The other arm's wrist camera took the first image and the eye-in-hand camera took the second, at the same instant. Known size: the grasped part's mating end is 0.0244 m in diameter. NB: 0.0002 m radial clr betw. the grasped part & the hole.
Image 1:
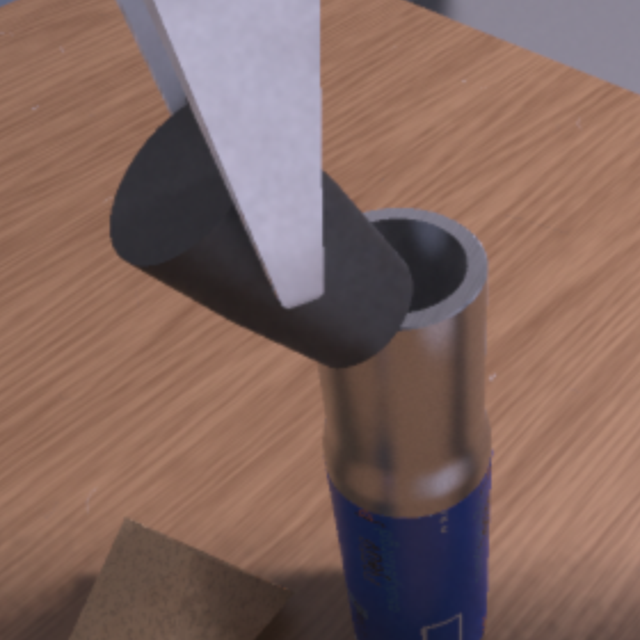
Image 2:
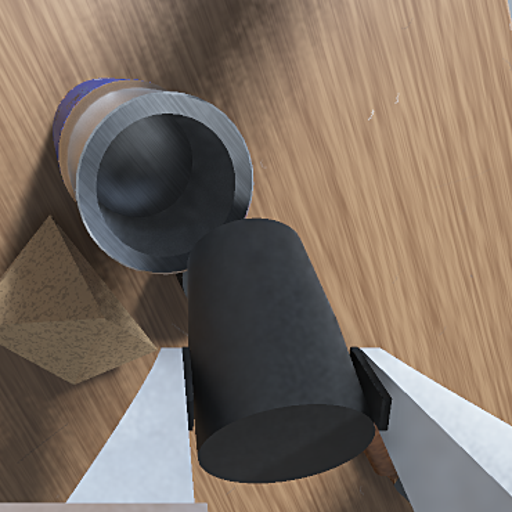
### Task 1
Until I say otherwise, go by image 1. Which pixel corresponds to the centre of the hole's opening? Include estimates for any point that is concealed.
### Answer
(395, 263)
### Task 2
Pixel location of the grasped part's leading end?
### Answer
(357, 307)
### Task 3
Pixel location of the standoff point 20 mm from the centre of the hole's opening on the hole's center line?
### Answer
(388, 166)
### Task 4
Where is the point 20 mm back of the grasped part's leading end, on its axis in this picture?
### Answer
(270, 242)
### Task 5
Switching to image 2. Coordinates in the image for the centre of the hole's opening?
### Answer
(167, 187)
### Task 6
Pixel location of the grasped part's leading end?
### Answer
(244, 259)
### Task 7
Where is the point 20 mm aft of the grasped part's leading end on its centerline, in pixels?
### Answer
(265, 353)
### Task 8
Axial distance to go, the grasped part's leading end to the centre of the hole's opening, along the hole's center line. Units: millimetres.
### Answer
5.9 mm
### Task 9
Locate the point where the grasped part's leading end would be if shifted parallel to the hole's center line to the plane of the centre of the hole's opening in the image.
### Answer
(235, 251)
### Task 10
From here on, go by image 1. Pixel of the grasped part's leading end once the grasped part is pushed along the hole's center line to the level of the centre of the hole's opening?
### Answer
(360, 334)
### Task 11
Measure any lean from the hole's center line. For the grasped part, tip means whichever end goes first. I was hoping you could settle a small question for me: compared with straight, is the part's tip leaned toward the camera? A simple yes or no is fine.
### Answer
No
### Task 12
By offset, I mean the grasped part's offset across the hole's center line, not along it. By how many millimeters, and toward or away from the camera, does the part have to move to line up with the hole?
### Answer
16.4 mm away from the camera.
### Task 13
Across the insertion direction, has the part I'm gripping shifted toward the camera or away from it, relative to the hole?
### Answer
It has shifted toward the camera.
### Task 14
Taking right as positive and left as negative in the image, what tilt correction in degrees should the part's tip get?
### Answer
-33°
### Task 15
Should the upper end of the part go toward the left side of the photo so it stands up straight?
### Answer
No
